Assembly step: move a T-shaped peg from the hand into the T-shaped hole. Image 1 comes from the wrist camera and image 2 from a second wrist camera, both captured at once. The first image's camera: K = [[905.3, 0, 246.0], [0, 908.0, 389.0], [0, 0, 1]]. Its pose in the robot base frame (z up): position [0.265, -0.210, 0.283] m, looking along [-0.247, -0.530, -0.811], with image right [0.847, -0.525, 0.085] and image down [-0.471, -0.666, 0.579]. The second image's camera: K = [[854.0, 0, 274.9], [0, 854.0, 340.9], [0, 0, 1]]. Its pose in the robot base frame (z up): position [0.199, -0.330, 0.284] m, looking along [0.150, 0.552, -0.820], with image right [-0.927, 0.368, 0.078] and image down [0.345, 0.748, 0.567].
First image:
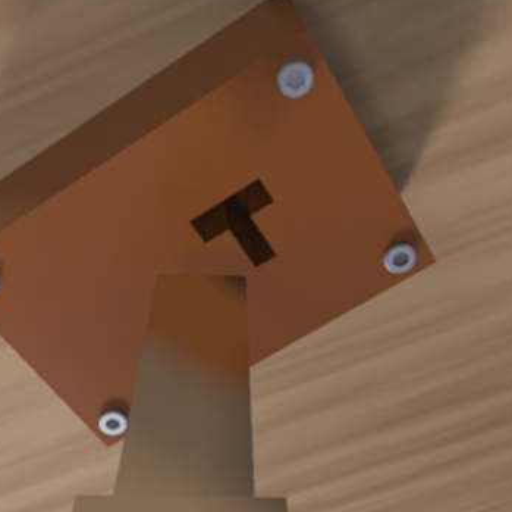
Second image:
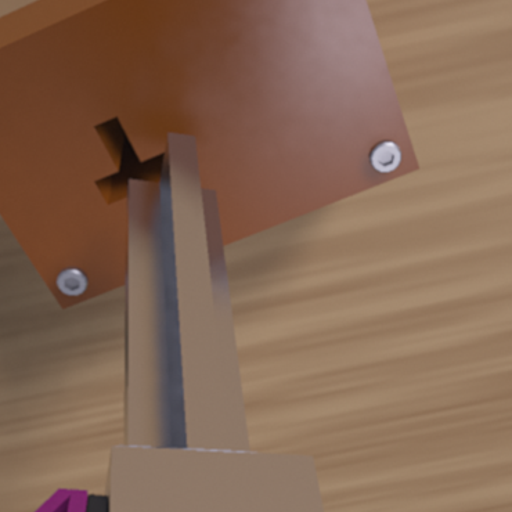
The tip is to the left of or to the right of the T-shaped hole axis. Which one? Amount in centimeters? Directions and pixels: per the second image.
0.90 cm right
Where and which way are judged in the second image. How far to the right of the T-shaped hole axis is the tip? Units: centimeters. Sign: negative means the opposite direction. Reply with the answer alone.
0.90
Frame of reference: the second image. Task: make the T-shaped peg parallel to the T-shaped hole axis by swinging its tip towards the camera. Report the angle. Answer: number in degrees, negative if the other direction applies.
-8
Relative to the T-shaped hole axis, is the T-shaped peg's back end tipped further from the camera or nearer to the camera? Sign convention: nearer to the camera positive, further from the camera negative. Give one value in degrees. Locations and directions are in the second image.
-8
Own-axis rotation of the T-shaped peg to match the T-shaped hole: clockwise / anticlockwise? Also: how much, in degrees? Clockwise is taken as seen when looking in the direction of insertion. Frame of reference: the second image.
34° anticlockwise
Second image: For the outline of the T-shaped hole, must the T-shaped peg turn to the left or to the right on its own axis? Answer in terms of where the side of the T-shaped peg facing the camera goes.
left
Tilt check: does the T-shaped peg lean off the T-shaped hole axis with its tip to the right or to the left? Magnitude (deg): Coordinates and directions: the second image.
4° left
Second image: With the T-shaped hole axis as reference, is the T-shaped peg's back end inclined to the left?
no
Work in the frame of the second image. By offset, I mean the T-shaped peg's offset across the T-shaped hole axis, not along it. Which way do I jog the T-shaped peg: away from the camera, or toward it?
away
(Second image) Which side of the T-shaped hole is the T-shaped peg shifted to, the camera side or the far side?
The camera side, 6.3 mm.
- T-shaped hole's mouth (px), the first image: x=245, y=231
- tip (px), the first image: x=201, y=315
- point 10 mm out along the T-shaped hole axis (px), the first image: x=250, y=256
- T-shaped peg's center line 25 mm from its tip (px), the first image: x=196, y=383
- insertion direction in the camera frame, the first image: [-0.09, -0.58, 0.81]
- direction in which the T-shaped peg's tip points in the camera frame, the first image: [-0.01, -0.47, 0.88]
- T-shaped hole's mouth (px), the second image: x=124, y=156
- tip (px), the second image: x=175, y=173
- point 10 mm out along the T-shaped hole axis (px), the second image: x=120, y=179
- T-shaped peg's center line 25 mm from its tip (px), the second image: x=181, y=265
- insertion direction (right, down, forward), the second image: [-0.08, -0.57, 0.82]
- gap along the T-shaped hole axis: 1.87 cm
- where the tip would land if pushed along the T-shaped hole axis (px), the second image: x=176, y=132
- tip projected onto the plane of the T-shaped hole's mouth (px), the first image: x=197, y=264
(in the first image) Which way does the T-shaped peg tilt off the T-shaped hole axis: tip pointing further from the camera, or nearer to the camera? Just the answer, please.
further
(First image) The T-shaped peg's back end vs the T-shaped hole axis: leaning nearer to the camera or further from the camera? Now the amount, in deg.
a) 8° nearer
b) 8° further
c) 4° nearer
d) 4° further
a
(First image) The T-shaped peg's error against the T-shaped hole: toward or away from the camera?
Away
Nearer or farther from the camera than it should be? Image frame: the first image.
farther
